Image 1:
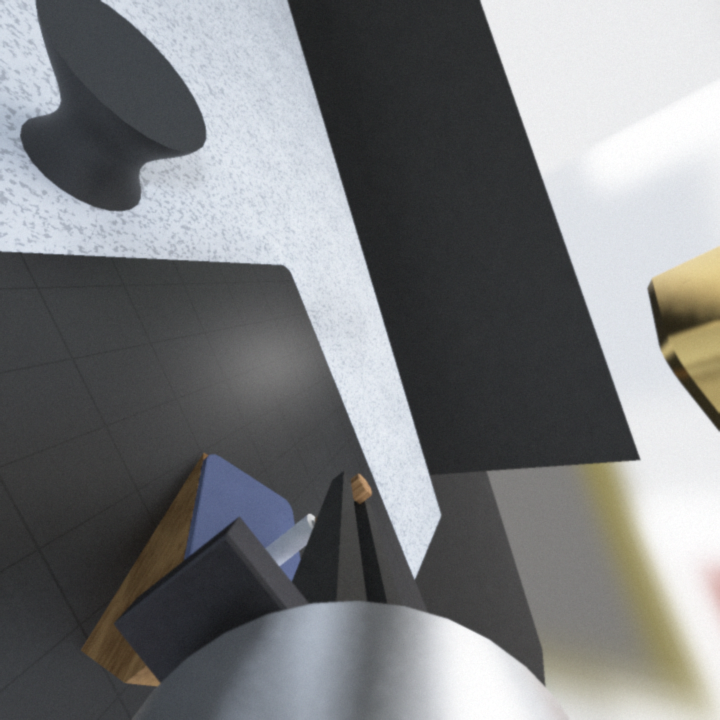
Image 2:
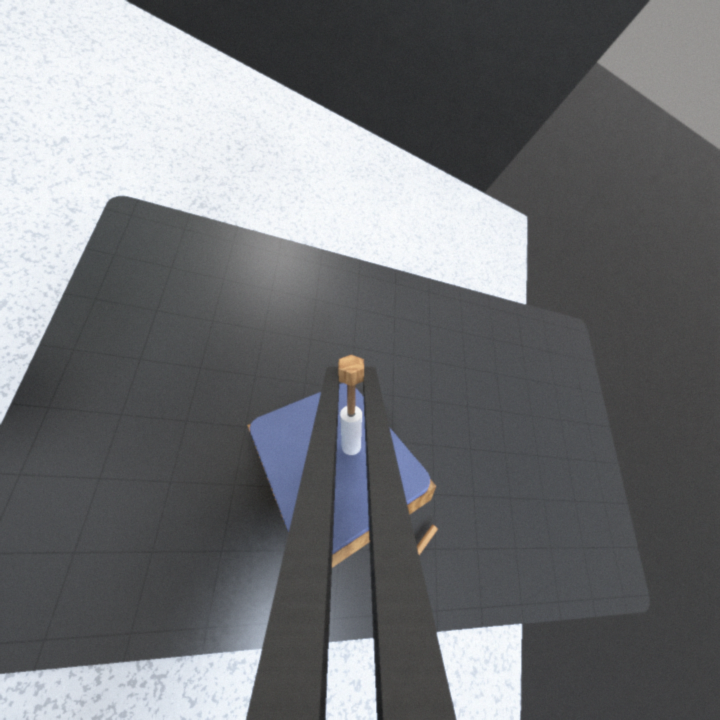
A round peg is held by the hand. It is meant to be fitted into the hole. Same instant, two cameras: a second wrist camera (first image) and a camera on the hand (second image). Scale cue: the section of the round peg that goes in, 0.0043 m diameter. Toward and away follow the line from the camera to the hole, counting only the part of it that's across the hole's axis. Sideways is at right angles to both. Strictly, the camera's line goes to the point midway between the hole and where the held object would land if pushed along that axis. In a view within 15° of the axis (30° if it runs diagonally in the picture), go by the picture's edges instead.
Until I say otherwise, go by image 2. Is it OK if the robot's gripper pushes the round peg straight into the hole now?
Yes. It's lined up and straight, so guide it straight in.
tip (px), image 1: (316, 521)
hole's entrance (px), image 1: (314, 524)
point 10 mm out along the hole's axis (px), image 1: (328, 512)
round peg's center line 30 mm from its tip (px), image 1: (360, 487)
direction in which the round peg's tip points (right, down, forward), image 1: [-0.78, 0.62, 0.00]
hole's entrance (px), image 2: (351, 413)
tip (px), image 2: (351, 411)
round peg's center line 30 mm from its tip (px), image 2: (351, 368)
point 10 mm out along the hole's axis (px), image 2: (351, 401)
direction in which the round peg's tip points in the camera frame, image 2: [0.00, 0.77, 0.64]
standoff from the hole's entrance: 1.9 mm
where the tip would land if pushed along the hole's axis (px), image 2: (351, 413)
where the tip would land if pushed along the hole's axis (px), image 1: (314, 524)
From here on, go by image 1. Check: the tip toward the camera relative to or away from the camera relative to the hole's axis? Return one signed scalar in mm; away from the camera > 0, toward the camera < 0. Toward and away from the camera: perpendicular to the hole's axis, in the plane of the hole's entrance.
-0.1
